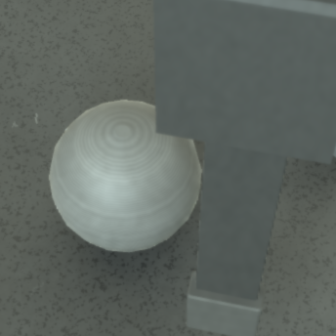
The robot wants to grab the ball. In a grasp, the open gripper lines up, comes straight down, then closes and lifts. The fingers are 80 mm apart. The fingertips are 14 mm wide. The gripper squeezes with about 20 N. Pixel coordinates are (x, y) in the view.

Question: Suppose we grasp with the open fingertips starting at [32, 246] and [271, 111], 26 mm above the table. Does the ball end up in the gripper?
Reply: Yes.
